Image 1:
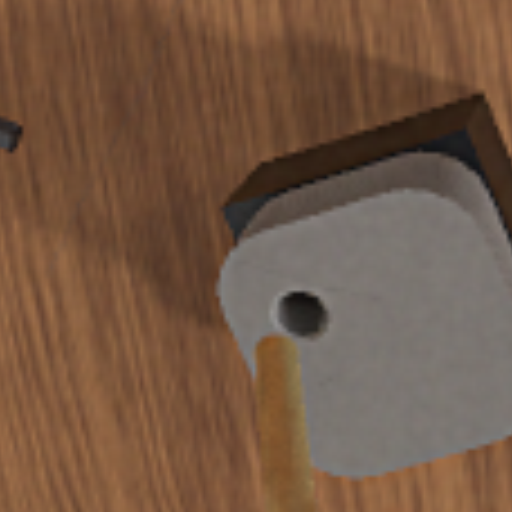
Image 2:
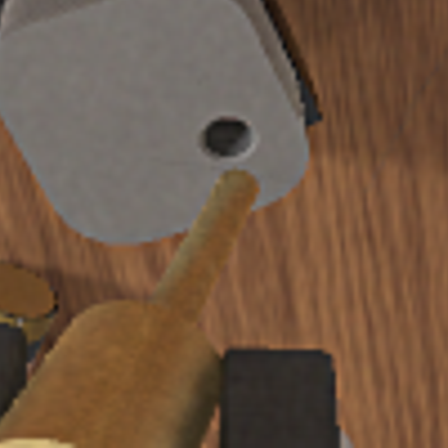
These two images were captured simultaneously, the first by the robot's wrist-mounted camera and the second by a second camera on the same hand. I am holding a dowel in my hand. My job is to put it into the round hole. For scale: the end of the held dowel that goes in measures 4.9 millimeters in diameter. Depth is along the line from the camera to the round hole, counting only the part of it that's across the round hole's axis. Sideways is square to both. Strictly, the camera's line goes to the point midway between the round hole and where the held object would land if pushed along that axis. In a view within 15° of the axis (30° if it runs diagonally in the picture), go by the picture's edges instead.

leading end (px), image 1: [276, 351]
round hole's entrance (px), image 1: [299, 315]
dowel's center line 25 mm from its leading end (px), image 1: [289, 498]
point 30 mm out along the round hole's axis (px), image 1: [245, 429]
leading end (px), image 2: [238, 187]
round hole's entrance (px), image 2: [228, 139]
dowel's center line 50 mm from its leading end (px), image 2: [119, 407]
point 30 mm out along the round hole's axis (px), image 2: [239, 290]
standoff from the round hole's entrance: 10.6 mm
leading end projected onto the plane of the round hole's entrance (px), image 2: [234, 139]
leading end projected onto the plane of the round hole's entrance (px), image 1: [293, 315]
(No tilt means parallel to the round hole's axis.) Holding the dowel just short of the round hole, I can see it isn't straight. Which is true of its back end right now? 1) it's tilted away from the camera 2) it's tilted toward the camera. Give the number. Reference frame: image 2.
2
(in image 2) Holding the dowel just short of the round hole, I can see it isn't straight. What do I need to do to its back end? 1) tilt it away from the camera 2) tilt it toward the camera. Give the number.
1
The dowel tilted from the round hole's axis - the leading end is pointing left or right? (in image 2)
right
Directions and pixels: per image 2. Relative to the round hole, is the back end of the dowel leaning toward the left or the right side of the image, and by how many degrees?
Toward the left side, 13 degrees
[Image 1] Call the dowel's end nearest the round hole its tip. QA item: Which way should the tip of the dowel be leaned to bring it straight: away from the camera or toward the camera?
The tip should be leaned 5° away from the camera.
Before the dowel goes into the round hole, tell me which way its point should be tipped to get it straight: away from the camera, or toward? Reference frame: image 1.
Away
